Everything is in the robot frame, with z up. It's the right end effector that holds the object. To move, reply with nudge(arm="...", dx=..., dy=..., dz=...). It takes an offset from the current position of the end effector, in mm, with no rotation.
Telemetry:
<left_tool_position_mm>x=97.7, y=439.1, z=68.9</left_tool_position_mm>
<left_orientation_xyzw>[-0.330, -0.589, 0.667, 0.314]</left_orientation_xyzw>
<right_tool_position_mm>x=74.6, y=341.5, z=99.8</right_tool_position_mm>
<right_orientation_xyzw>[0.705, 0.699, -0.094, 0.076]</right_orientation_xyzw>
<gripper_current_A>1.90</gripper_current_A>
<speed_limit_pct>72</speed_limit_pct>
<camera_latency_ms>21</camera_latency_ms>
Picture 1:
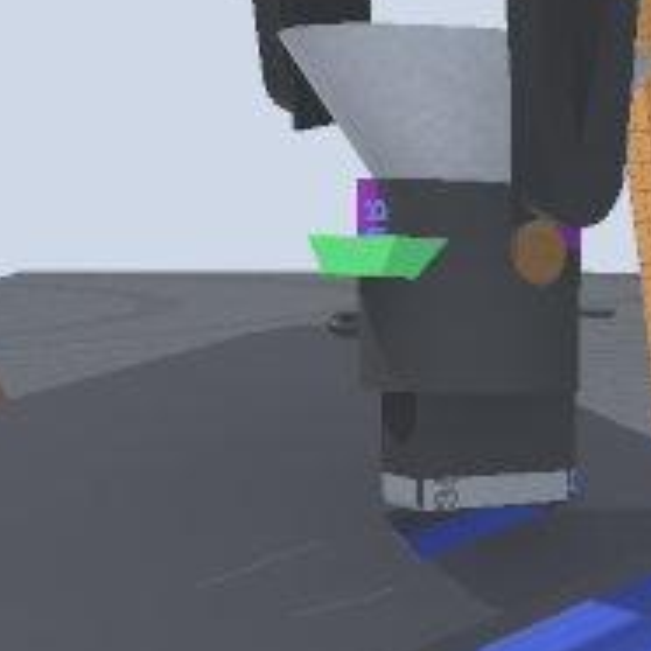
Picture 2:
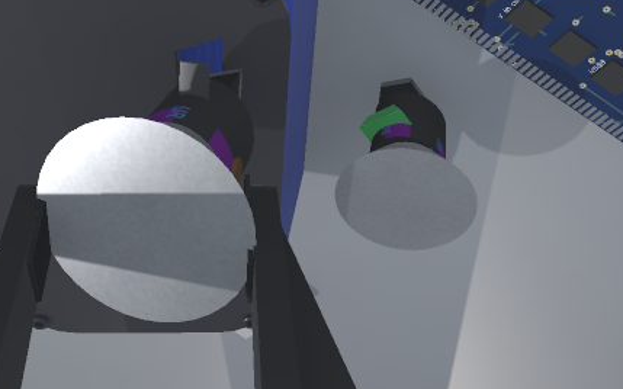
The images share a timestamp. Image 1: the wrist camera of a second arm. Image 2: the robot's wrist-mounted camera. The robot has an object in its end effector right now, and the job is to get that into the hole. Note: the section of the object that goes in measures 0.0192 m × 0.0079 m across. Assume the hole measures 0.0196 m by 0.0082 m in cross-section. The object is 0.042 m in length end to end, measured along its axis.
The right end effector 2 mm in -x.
nudge(arm="right", dx=-2.0, dy=0.0, dz=0.0)
